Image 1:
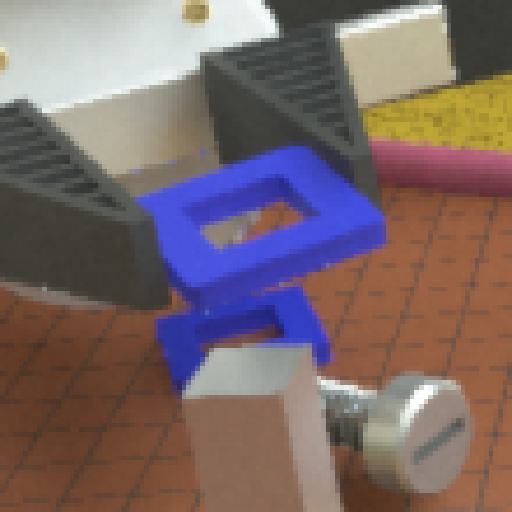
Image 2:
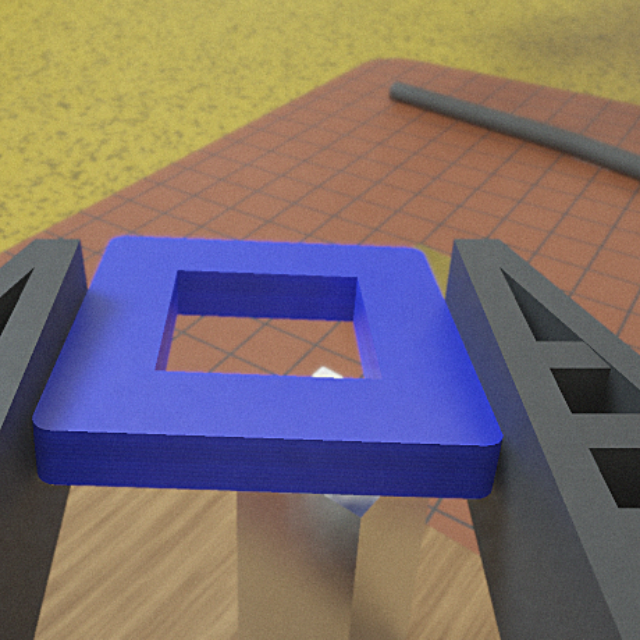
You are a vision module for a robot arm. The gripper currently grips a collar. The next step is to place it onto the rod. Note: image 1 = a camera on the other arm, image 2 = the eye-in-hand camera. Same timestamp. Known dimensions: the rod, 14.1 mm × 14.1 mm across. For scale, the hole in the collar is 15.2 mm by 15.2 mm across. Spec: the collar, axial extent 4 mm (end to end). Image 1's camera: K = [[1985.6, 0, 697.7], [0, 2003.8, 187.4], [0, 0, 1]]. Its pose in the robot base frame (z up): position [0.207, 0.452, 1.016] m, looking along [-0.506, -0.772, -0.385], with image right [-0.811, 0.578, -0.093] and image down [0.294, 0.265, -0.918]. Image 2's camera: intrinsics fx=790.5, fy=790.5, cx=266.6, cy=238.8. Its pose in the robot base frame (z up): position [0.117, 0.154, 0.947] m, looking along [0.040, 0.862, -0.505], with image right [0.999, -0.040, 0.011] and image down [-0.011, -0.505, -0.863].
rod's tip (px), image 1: (246, 369)
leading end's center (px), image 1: (255, 237)
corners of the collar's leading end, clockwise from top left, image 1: (123, 230), (306, 168), (390, 245), (196, 316)
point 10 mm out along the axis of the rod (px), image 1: (233, 304)
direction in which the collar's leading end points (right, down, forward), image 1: [0.06, 0.87, 0.49]
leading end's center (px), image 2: (265, 367)
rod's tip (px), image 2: (339, 433)
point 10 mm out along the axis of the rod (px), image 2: (346, 351)
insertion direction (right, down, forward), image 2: [-0.01, 0.86, 0.50]
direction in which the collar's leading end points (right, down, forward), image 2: [-0.05, 0.91, 0.40]
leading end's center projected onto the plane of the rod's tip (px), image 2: (263, 500)
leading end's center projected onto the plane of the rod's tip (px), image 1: (273, 332)
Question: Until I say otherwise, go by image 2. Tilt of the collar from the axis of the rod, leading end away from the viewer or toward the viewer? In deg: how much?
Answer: toward, 7°
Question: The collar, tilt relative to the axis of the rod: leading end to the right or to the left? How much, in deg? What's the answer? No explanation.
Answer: left, 2°
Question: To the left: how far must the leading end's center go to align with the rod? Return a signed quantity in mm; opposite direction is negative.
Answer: -6.6
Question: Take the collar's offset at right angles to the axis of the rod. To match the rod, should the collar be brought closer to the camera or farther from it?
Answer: Farther
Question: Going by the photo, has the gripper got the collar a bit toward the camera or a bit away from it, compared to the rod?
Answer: A bit toward the camera, 8.7 mm.
